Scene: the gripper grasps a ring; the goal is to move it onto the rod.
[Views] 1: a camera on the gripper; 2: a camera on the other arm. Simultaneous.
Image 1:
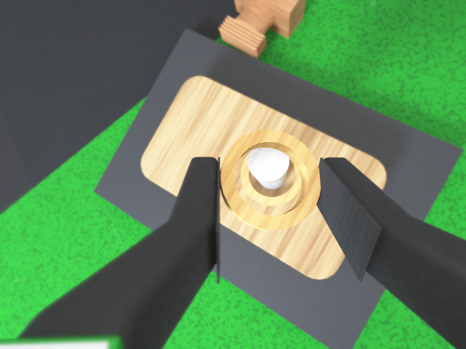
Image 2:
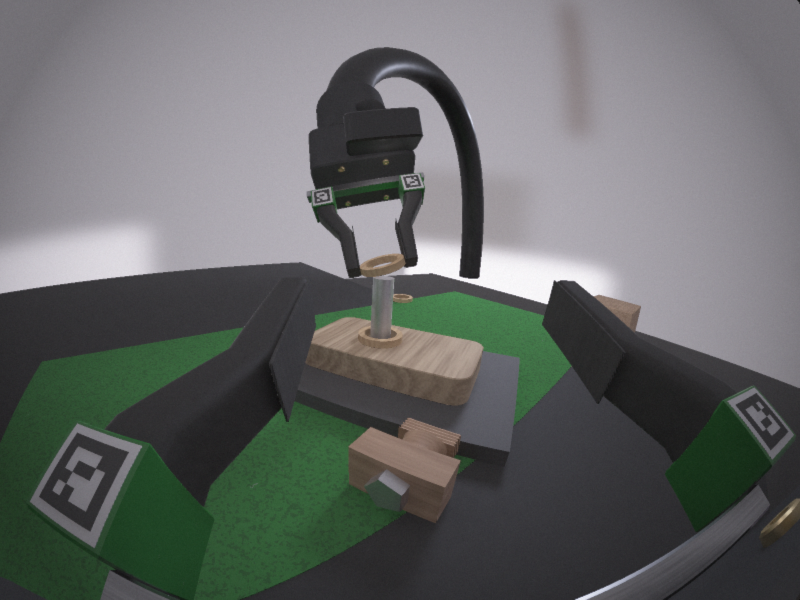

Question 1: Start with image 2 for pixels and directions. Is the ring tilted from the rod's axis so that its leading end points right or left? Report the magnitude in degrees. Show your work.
Leading end at (383, 268)
10 mm back along its center line: (379, 254)
If it were straight, that would be at (384, 254)
The difference has a component of 4.3 px left
At about 1.46 px/mm, that's 4.3 / 1.46 = 2.9 mm
Its top leans asin(2.9 / 10) = 17° that way, so its leading end points right
Answer: right, 17°

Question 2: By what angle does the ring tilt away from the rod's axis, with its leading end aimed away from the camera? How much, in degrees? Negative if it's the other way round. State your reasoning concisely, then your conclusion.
If it were straight, the ring would be seen about 81° from end-on
It's seen about 73° from end-on
Its top leans 81 - 73 = 8° closer to the camera, so its leading end points farther from the camera
Answer: +8

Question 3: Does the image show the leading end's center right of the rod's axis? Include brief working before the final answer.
Leading end at (383, 268), rod at (383, 277)
Gap along the axis ≈ 5.2 mm
Pushed straight on, it lands at (382, 275)
Its miss has a component of 1.0 px left
Scale that way ≈ 1.46 px/mm
Offset = 1.0 / 1.46 = 0.7 mm
Answer: no

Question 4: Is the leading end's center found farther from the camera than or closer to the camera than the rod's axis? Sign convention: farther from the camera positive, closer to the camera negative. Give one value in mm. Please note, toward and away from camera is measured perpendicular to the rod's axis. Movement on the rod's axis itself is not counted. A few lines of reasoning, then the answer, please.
Leading end at (383, 268), rod at (383, 277)
Gap along the axis ≈ 5.2 mm
Pushed straight on, it lands at (382, 275)
Its miss has a component of 2.0 px farther from the camera
Scale that way ≈ 0.26 px/mm
Offset = 2.0 / 0.26 = 7.7 mm
Answer: +7.7
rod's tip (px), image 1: (267, 160)
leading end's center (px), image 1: (267, 181)
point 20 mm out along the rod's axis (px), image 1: (264, 148)
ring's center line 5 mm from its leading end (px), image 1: (271, 177)
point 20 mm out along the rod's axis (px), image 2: (385, 248)
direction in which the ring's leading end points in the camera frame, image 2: [0.23, 0.89, 0.39]
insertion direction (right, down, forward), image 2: [-0.07, 0.97, 0.25]
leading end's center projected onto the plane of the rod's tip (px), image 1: (268, 182)

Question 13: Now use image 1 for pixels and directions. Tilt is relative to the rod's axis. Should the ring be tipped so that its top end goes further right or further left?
left

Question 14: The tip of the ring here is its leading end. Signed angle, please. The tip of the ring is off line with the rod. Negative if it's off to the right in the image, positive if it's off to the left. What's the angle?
18°
